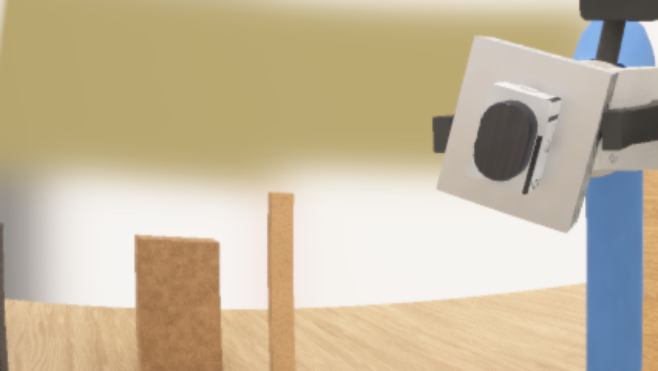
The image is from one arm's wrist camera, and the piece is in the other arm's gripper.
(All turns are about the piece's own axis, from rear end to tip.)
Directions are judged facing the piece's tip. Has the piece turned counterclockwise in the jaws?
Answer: No

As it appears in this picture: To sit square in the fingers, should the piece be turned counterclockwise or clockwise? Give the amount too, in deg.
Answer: 18 deg counterclockwise
